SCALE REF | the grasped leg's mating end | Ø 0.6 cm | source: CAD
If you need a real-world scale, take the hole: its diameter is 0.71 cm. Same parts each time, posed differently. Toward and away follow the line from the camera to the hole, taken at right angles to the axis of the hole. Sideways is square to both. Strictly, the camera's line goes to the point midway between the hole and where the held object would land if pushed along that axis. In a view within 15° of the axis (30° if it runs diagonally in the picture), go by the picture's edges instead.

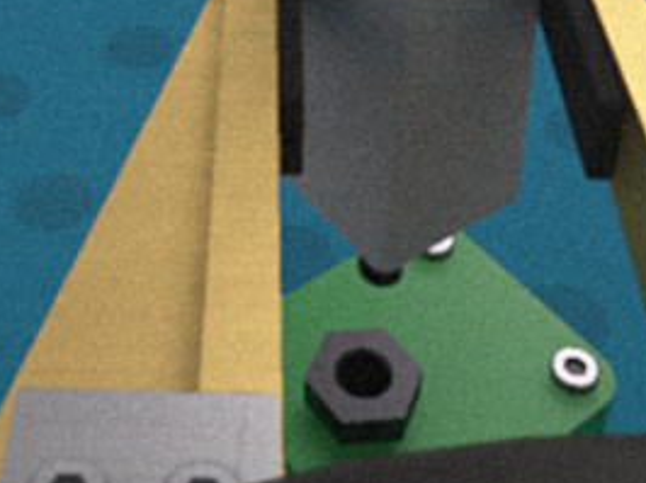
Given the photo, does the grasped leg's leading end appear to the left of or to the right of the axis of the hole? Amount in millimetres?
1.4 mm right
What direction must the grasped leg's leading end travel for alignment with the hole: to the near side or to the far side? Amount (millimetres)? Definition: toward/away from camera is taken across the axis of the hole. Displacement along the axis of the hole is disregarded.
0.2 mm to the far side
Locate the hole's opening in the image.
(363, 373)

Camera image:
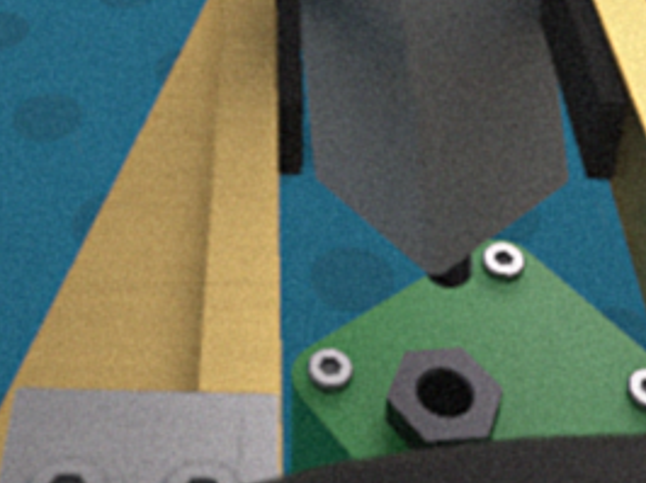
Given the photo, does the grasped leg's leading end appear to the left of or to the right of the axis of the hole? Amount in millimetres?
1.1 mm left
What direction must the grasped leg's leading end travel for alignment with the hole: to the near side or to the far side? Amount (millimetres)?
2.1 mm to the far side
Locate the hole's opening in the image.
(444, 392)

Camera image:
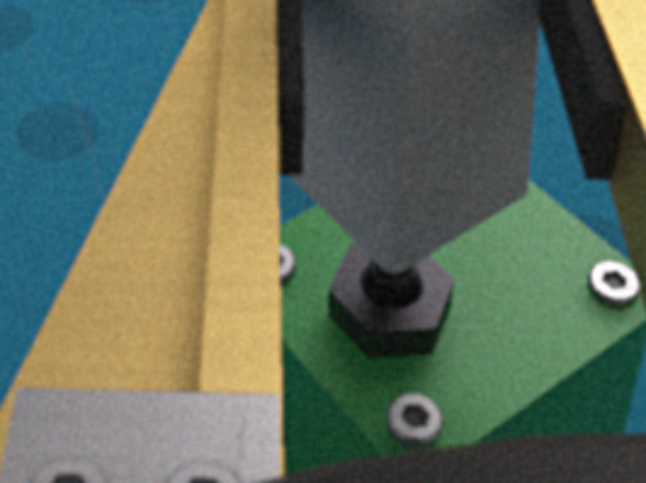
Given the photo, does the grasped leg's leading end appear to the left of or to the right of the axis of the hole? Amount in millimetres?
0.0 mm
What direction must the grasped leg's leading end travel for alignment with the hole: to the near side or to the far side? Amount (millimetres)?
0.0 mm
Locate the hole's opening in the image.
(391, 283)

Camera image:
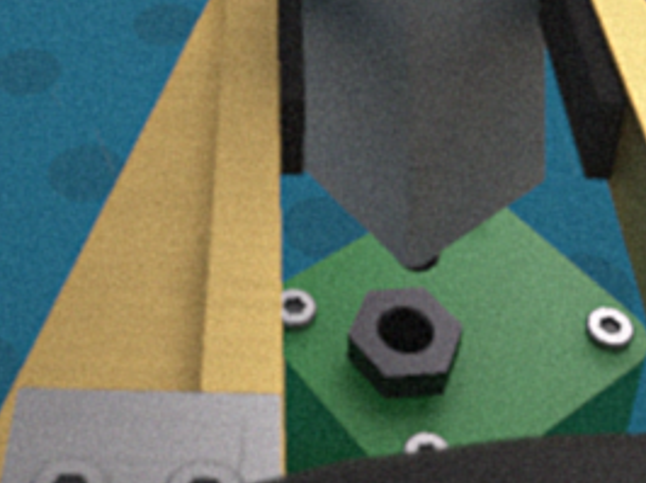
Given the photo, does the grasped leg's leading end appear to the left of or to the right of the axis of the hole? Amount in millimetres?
0.6 mm right
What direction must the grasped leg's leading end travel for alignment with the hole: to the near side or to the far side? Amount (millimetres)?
4.0 mm to the far side
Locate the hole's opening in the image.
(405, 329)

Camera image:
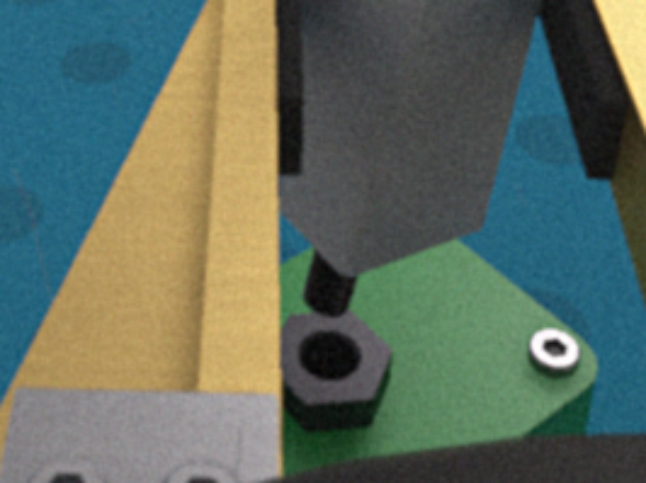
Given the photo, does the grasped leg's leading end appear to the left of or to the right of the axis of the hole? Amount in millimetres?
0.7 mm left
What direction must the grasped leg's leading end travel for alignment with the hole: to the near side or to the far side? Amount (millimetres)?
1.4 mm to the far side
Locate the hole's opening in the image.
(329, 354)

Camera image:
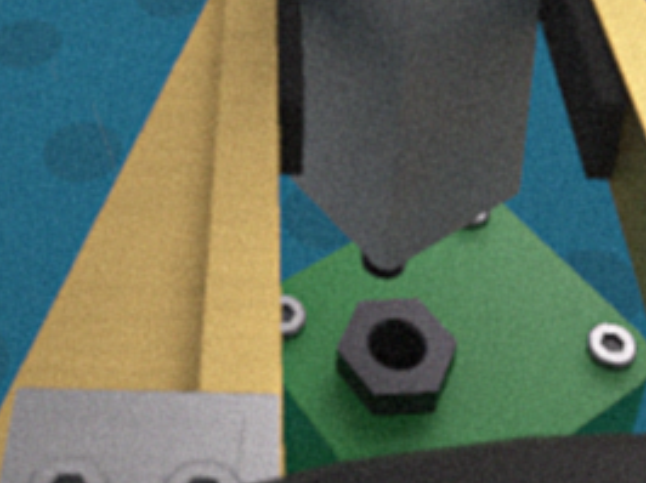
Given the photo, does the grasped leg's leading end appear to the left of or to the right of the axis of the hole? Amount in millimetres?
2.7 mm left
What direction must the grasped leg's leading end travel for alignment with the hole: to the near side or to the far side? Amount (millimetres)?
0.7 mm to the near side
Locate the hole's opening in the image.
(397, 344)

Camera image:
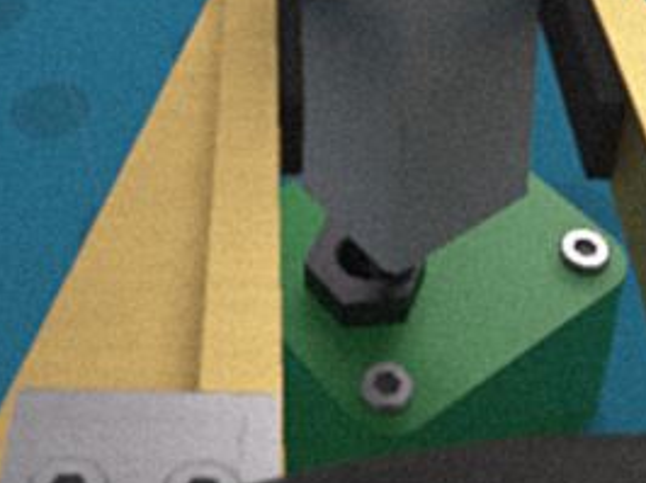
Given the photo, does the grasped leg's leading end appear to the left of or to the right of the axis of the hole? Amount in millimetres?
3.5 mm right
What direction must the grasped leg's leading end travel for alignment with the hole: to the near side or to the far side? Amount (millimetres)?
3.9 mm to the far side
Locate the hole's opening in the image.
(365, 255)

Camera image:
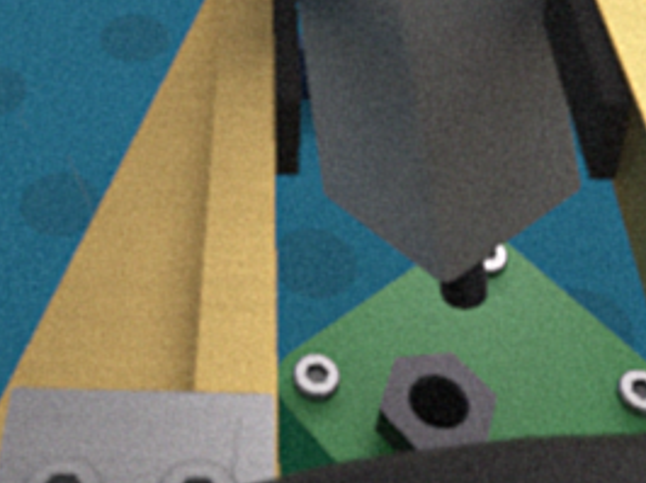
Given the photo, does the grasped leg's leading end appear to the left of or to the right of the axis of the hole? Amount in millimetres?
0.0 mm
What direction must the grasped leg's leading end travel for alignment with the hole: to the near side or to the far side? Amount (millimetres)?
0.1 mm to the far side
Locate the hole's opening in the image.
(438, 401)
